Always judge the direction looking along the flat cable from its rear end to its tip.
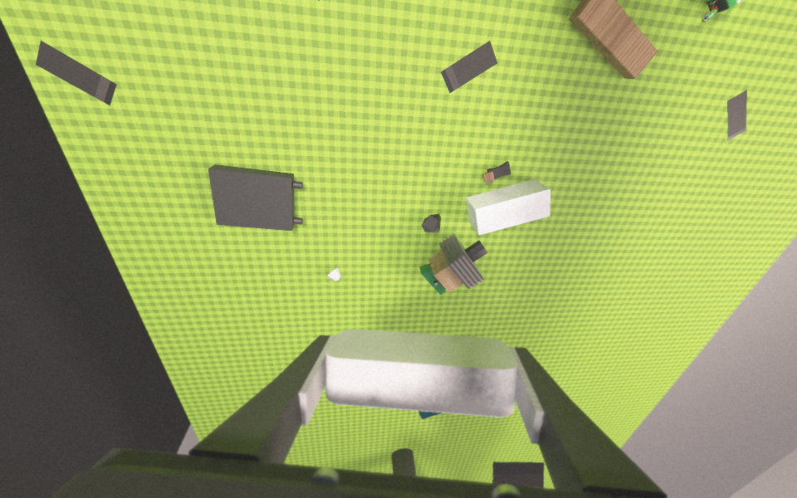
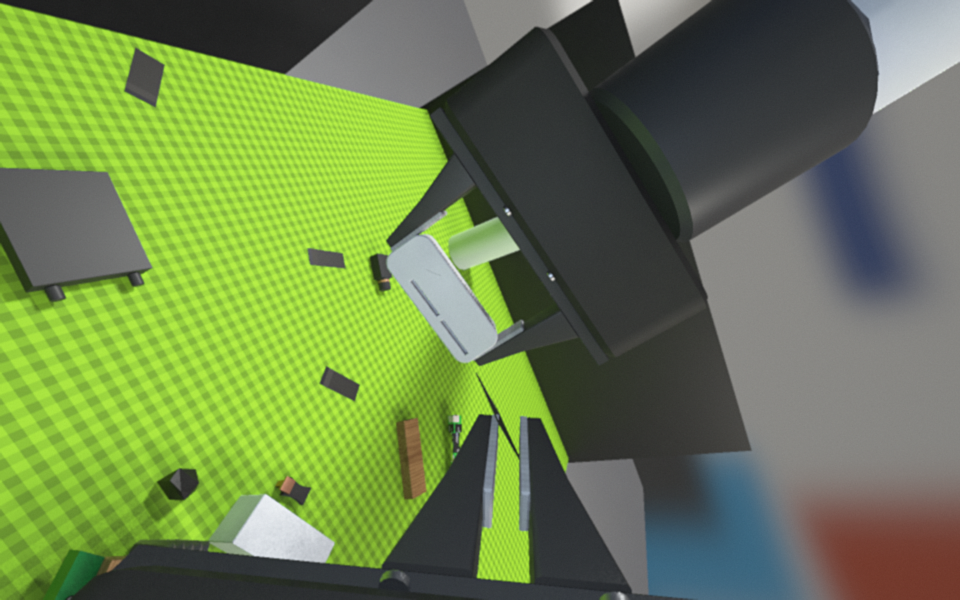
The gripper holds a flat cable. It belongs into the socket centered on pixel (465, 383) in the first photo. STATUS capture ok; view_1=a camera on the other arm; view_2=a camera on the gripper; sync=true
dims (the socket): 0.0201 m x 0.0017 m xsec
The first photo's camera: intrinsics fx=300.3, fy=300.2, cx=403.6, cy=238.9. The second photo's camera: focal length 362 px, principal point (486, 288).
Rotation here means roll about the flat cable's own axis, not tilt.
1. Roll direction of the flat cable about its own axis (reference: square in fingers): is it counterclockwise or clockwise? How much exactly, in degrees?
counterclockwise, 30 degrees
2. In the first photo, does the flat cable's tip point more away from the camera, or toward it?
toward
